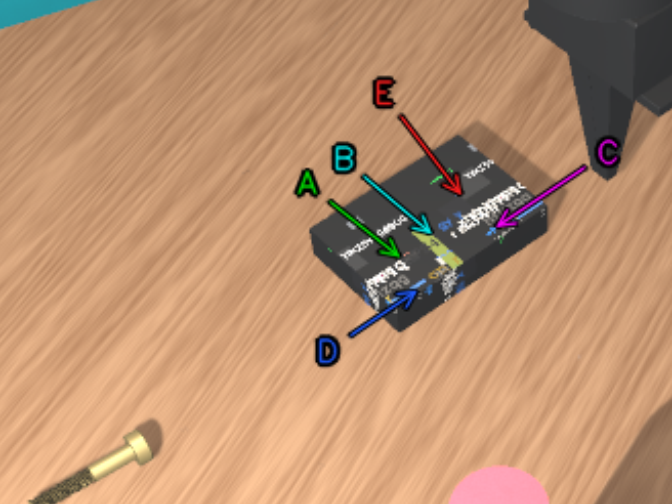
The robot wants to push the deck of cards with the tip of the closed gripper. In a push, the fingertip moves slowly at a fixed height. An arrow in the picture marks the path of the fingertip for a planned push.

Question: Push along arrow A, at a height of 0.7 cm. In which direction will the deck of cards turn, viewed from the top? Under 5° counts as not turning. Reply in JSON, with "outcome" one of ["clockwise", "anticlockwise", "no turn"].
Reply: {"outcome": "anticlockwise"}
